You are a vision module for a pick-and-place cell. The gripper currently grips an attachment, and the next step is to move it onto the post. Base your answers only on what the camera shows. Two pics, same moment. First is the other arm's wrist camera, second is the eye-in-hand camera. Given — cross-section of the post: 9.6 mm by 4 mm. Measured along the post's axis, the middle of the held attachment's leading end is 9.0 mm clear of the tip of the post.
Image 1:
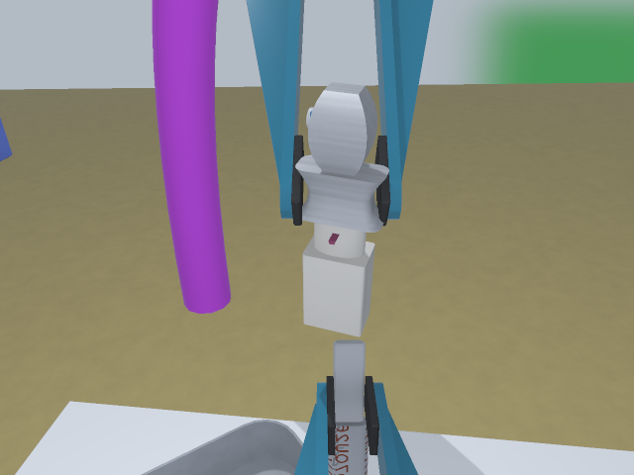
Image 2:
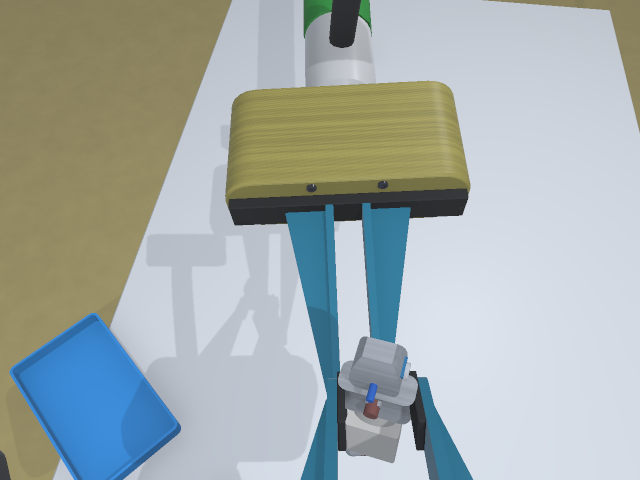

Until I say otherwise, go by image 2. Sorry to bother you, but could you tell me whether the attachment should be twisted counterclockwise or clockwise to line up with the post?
Counterclockwise
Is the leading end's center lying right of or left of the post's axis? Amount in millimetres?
3.9 mm right
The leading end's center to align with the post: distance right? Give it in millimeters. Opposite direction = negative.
-3.9
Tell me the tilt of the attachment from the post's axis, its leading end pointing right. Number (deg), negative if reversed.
+0.9
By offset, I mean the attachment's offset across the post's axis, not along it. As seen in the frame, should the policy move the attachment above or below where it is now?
Below
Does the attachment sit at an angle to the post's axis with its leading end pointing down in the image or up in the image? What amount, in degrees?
20.1 deg down
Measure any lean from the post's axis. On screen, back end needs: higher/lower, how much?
Lower, 20.1°
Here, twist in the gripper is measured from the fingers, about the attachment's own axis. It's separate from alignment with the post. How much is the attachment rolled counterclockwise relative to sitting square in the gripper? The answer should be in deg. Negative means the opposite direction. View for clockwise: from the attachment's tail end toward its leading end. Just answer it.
-17.1
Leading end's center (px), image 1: [336, 318]
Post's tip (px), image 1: [349, 341]
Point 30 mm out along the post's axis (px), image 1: [350, 246]
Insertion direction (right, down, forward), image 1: [0.00, 0.97, 0.24]
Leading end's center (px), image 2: [373, 440]
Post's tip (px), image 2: [362, 449]
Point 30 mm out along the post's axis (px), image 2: [365, 453]
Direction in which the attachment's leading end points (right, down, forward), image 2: [0.05, 0.63, 0.78]
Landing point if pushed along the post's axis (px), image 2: [372, 440]
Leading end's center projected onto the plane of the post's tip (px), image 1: [336, 346]
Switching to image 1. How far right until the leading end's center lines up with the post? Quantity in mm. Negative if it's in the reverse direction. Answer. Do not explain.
+3.8
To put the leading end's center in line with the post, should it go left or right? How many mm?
3.8 mm right
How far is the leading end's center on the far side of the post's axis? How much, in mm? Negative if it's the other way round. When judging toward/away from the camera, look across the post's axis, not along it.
-3.3
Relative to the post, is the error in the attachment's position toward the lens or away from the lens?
Toward the lens
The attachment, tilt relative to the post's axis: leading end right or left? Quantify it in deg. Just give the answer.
1.3 deg left
